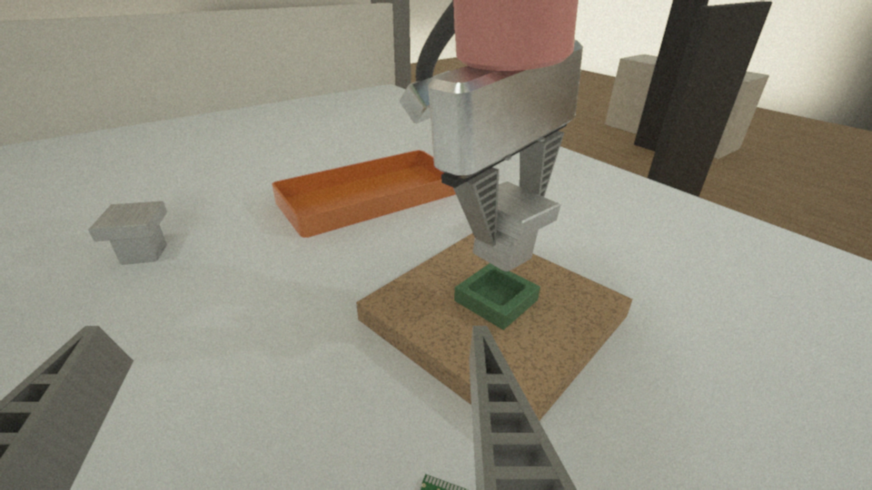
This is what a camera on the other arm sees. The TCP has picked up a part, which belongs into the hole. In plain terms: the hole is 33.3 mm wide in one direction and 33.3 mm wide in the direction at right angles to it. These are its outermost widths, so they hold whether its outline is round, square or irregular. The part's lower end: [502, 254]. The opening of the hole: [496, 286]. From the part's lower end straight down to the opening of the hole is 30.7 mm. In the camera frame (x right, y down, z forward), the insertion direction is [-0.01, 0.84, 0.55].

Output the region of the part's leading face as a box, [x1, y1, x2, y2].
[470, 238, 533, 272]
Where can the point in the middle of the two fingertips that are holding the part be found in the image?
[508, 225]
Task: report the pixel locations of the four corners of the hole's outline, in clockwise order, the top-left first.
[466, 286], [492, 267], [527, 285], [501, 306]
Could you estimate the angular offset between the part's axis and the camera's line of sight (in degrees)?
59
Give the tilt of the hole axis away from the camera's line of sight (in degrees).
52
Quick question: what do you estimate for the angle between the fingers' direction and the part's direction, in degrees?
11
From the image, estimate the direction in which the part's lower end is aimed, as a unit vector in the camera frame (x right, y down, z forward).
[-0.10, 0.85, 0.51]
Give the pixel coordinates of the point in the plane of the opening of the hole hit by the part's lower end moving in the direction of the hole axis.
[498, 287]
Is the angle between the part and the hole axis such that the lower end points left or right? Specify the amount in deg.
4° left
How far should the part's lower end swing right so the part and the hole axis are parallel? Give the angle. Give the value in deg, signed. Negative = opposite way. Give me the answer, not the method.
4
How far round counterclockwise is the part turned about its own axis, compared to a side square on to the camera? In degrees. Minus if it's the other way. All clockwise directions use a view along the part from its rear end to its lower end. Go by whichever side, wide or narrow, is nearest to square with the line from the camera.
-31
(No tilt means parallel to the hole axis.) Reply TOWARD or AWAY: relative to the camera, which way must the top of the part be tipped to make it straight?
TOWARD
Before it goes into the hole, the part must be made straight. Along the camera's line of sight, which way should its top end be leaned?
Toward the camera
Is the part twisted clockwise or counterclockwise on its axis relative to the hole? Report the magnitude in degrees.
2° clockwise
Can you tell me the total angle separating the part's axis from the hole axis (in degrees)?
5
